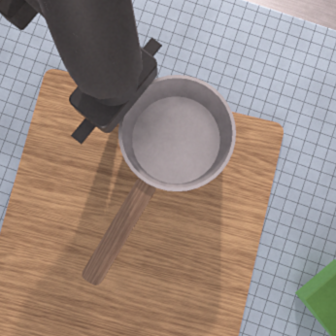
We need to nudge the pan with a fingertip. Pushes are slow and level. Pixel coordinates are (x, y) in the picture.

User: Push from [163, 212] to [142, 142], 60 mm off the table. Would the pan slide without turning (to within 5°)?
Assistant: No
